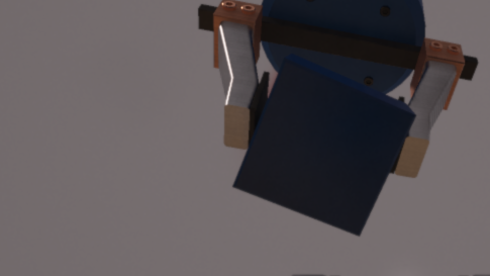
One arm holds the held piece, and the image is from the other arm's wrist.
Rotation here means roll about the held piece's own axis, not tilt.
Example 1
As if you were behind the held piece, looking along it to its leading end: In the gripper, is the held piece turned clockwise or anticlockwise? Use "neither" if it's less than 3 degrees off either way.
anticlockwise

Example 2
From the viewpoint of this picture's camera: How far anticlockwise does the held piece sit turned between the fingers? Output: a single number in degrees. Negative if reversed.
-13

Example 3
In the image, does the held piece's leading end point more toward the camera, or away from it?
toward

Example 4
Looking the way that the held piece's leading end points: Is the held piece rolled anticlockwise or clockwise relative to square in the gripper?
anticlockwise
